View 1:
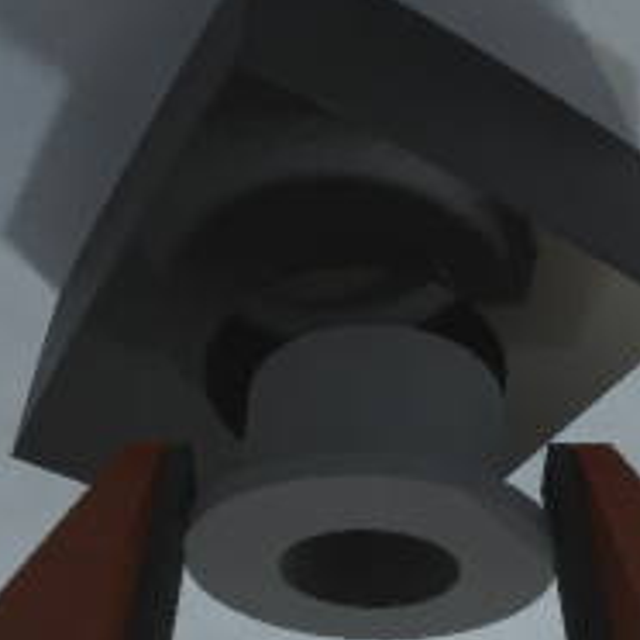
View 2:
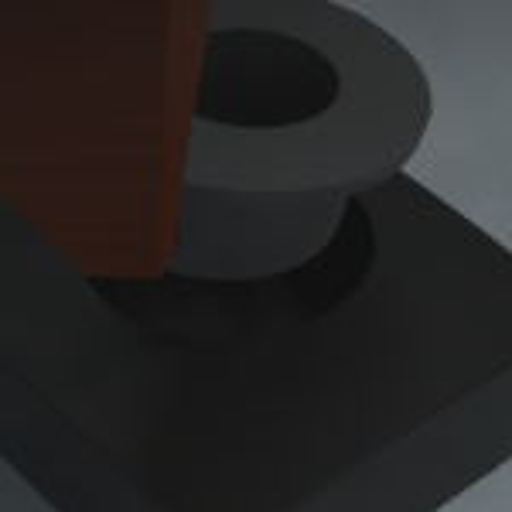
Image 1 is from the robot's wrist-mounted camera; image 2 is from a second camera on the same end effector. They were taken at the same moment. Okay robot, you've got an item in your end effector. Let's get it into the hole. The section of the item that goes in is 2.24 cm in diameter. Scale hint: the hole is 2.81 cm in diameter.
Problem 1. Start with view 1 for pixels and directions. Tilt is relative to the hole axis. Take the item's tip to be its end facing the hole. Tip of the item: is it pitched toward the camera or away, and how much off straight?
Toward, 7°
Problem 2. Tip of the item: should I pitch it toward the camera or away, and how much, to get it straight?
Away, 7°
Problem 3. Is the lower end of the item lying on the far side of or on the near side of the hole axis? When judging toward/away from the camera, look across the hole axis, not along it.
Near side
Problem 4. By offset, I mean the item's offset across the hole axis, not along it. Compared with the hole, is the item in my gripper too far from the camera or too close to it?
It's too close to the camera.
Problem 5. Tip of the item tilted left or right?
Right
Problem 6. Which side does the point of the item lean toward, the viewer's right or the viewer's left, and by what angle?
The viewer's right, 2°
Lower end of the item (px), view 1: (375, 404)
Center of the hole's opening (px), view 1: (355, 384)
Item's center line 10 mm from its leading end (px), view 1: (371, 503)
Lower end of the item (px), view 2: (223, 197)
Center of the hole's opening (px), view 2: (228, 236)
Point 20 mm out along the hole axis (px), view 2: (234, 79)
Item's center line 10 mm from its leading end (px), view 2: (238, 125)
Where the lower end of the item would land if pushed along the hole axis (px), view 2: (222, 222)
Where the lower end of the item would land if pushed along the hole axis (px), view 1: (375, 374)
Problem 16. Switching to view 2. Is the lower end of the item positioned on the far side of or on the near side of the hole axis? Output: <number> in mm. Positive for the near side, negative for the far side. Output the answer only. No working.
-2
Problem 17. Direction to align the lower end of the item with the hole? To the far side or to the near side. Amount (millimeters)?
2 mm to the near side
